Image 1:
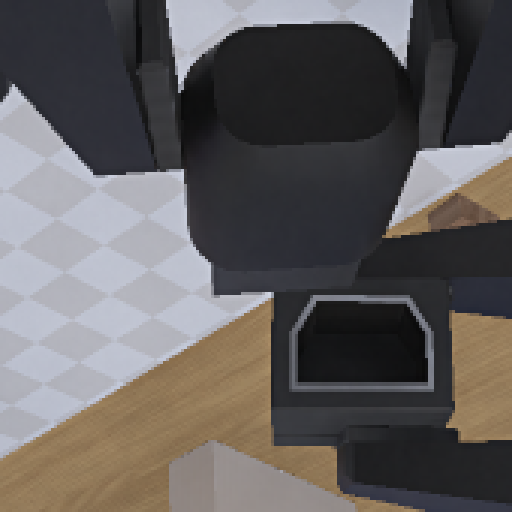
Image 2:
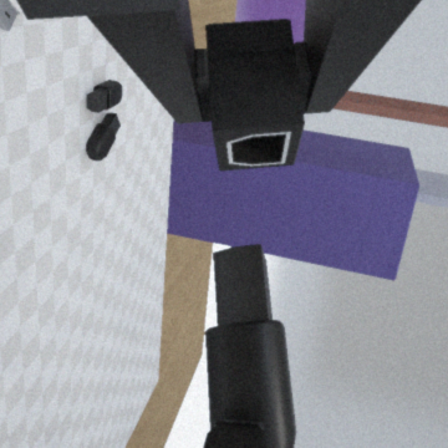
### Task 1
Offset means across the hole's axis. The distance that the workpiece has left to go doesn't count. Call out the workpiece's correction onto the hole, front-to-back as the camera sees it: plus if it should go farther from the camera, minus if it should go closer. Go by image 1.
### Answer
-4 mm
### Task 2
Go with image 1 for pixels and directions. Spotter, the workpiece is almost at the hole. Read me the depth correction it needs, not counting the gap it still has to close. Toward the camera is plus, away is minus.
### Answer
+4 mm
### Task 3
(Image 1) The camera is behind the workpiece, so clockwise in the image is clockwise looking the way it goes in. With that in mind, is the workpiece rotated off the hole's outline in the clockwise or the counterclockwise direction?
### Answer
It's rotated off in the counterclockwise direction.
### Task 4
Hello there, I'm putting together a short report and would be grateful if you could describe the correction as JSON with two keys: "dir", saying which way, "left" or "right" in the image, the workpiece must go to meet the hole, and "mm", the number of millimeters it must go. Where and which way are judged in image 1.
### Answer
{"dir": "right", "mm": 11}
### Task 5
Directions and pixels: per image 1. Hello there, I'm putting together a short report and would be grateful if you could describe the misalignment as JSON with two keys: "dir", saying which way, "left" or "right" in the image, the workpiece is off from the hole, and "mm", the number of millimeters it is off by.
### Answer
{"dir": "left", "mm": 11}
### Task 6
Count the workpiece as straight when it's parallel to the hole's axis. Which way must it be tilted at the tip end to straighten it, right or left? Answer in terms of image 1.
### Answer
right
